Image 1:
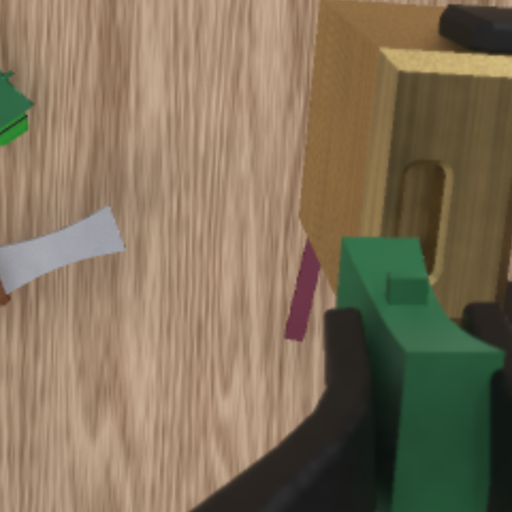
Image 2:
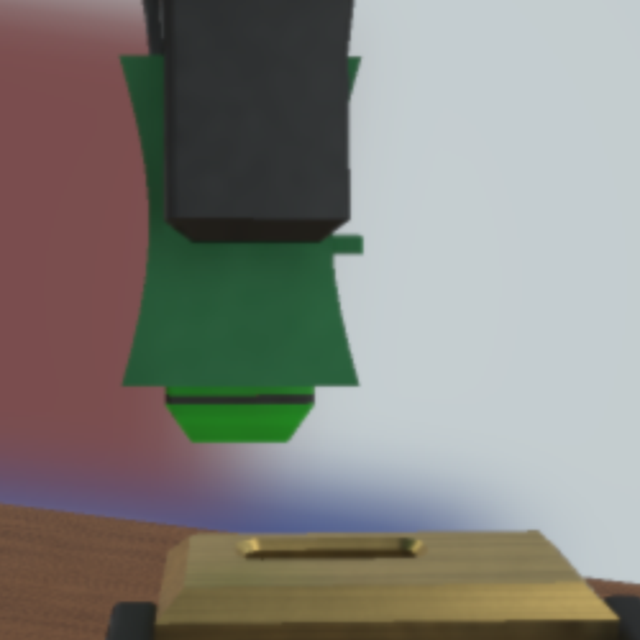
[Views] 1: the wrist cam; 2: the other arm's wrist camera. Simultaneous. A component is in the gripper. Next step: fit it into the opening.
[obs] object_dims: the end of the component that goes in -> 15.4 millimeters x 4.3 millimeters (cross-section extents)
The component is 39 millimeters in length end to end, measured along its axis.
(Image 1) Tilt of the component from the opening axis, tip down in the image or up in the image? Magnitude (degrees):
down, 1°
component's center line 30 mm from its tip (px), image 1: [420, 418]

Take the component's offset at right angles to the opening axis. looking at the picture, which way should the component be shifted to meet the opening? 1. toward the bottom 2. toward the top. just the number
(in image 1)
2
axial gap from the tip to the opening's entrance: 8.9 mm
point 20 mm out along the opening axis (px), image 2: [329, 344]
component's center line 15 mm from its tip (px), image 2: [239, 296]
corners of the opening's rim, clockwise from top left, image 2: [243, 541], [413, 539], [421, 555], [244, 557]
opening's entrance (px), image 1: [421, 224]
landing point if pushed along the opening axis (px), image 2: [240, 524]
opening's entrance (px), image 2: [330, 548]
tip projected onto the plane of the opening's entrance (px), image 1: [348, 281]
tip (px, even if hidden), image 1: [361, 307]
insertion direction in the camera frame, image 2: [0.01, 1.00, 0.08]
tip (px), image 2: [239, 440]

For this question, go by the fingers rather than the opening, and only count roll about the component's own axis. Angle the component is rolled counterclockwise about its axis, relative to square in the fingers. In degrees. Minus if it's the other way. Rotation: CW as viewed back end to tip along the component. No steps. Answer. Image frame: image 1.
-6
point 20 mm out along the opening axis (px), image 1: [463, 279]
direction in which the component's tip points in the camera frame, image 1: [-0.17, -0.21, 0.96]

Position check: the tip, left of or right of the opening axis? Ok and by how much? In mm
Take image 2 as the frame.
left, 9.0 mm
